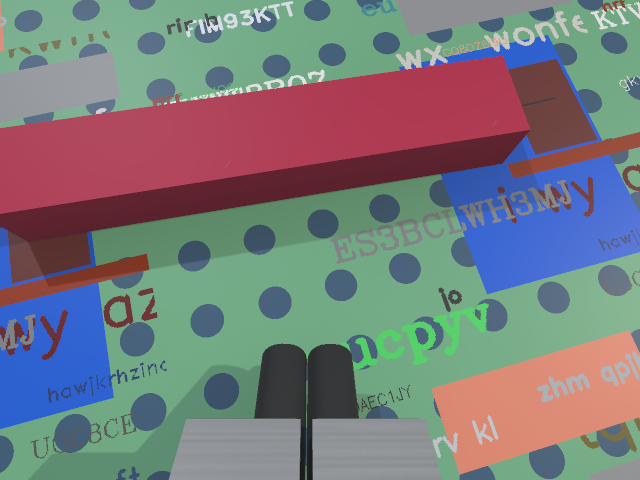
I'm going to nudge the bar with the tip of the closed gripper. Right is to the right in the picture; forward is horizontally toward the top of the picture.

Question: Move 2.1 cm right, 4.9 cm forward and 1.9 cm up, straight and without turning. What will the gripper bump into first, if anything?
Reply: Nothing
